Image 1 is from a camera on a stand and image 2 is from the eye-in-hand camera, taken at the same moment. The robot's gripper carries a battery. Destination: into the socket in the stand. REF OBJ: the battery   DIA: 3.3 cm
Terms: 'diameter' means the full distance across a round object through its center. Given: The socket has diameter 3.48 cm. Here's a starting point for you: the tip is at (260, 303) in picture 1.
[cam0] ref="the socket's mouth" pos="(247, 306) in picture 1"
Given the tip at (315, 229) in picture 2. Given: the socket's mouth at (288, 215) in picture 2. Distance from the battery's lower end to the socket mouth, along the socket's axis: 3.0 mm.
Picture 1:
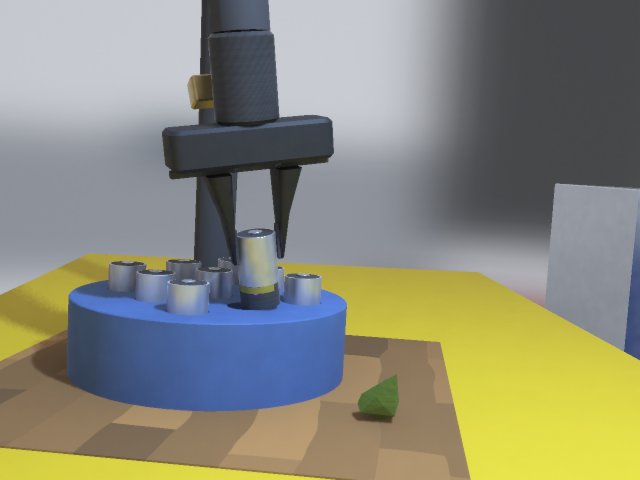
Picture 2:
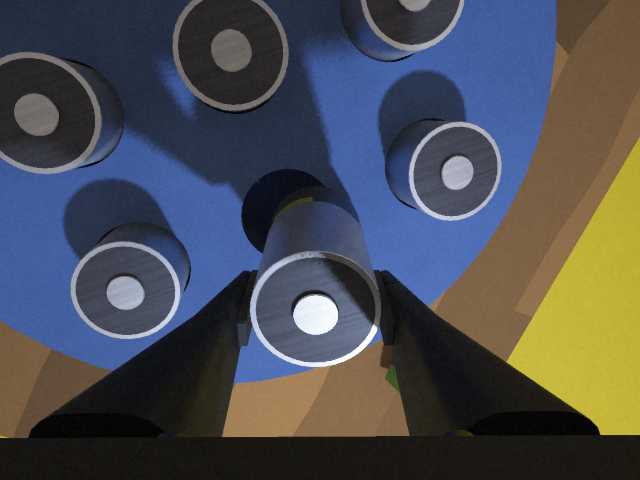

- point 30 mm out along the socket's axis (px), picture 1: (249, 270)
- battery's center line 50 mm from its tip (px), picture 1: (256, 245)
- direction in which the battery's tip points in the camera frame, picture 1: [0.05, 0.97, 0.25]
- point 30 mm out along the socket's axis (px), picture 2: (298, 236)
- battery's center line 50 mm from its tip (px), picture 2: (315, 291)
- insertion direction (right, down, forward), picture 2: [-0.16, -0.26, 0.95]
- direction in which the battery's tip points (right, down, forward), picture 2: [-0.01, -0.36, 0.93]
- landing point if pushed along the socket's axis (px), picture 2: (314, 227)
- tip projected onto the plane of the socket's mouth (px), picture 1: (260, 307)

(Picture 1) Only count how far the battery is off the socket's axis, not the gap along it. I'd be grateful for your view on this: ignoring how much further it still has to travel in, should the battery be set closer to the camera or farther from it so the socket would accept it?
farther

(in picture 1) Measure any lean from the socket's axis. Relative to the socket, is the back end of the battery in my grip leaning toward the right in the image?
No

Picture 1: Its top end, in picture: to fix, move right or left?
right

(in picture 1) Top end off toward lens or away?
toward

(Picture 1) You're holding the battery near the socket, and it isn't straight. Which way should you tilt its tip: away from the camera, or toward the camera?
toward
